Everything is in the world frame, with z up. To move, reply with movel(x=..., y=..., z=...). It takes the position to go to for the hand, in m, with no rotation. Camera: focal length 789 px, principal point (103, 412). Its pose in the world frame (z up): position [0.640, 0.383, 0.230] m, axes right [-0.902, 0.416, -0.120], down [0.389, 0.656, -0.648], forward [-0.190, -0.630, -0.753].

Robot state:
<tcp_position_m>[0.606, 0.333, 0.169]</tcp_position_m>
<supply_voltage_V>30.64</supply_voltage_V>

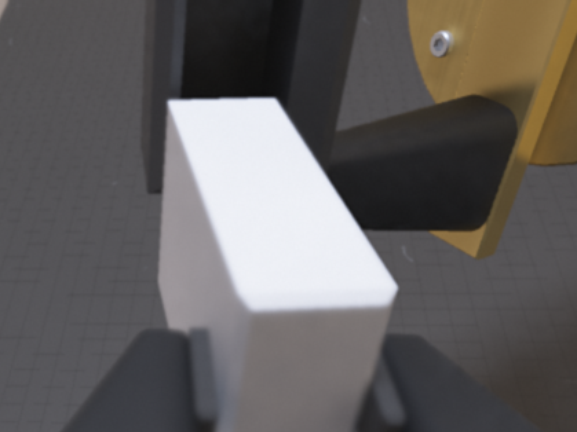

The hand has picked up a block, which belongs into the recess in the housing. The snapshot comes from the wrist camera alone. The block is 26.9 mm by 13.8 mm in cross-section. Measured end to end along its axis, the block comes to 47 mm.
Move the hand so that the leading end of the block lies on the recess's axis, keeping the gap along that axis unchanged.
movel(x=0.601, y=0.333, z=0.187)
